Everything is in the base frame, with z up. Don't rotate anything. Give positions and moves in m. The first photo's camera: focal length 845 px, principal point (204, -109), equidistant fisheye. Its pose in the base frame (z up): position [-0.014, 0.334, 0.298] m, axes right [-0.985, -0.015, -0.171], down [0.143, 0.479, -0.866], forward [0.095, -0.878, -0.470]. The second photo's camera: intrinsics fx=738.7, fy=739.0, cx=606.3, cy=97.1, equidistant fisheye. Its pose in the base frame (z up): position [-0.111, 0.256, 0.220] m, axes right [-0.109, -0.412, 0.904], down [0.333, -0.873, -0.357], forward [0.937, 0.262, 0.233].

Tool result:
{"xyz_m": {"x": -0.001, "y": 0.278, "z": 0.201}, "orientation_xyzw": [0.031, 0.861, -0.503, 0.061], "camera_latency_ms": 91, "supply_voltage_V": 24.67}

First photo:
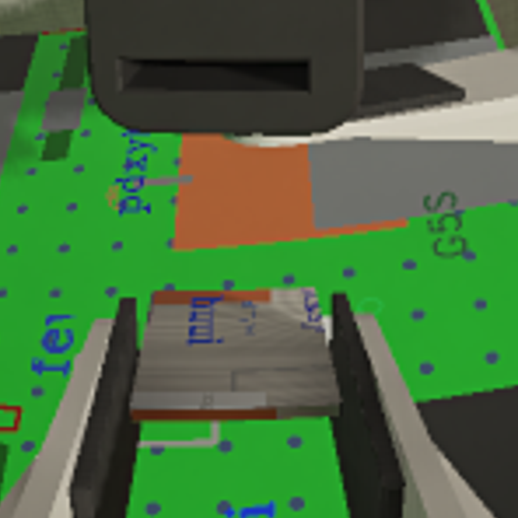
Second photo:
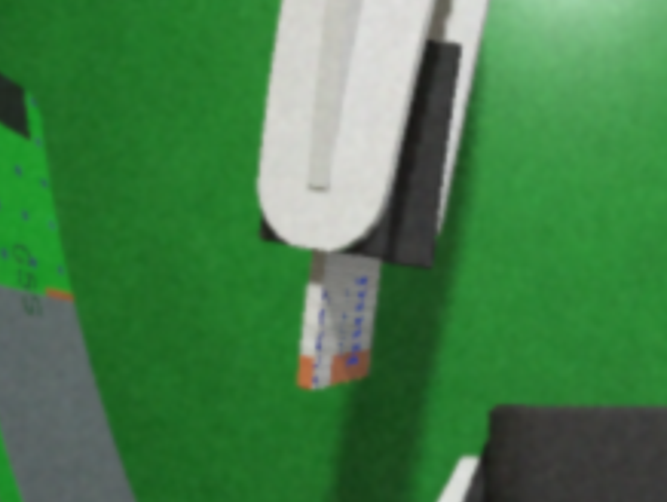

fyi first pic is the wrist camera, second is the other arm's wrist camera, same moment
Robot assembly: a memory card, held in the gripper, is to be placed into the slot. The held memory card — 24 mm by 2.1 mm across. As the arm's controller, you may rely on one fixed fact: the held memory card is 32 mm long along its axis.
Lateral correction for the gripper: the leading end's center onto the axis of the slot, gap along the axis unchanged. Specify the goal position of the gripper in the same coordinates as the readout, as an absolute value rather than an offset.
{"x": -0.003, "y": 0.264, "z": 0.232}
